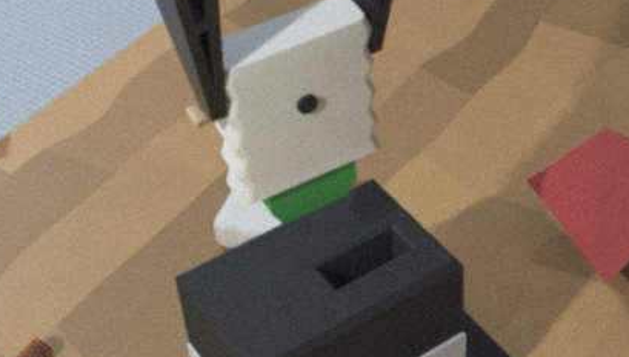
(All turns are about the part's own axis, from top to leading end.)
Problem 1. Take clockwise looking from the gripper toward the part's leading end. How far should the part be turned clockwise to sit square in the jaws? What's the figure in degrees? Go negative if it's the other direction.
-4.9
